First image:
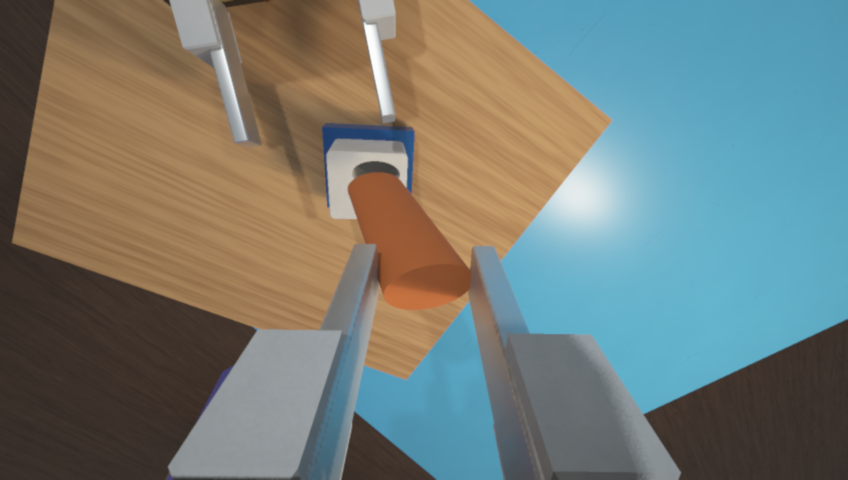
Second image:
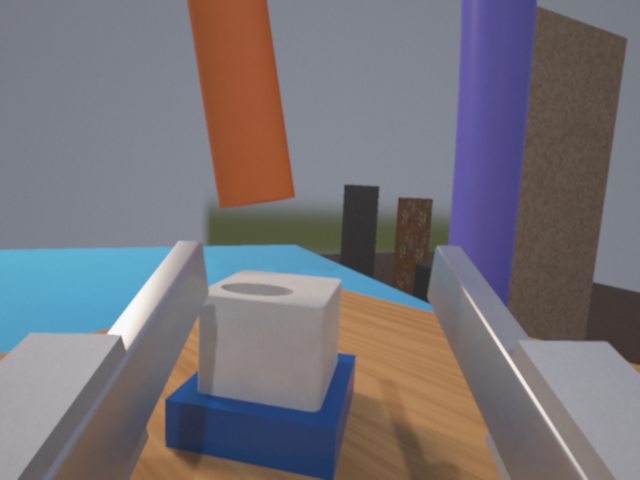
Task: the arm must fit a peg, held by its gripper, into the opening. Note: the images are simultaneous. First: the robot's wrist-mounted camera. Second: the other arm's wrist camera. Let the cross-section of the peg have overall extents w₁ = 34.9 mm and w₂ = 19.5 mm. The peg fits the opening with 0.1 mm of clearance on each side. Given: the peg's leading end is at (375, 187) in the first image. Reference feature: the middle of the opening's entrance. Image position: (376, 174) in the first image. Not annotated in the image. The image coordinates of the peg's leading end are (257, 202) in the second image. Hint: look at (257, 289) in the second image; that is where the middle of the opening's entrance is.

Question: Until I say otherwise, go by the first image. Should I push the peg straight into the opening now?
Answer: No. Swing the peg's back end 11° to the left, pivoting on its leading end. Roll it 3° clockwise, as seen from its back end. Move the peg 3 mm further from the camera. Then guide it straight in.
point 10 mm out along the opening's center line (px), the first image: (376, 178)
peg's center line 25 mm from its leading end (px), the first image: (383, 202)
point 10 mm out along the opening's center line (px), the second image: (257, 268)
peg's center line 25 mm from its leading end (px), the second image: (248, 146)
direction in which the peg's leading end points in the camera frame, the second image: [0.14, 0.99, 0.06]
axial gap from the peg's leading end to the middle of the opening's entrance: 40 mm
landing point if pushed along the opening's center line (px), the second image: (254, 290)
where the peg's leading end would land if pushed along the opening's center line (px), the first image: (376, 170)
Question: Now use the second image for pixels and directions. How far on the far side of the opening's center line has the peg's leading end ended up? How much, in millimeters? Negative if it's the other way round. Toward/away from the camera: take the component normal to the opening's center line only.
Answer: -3
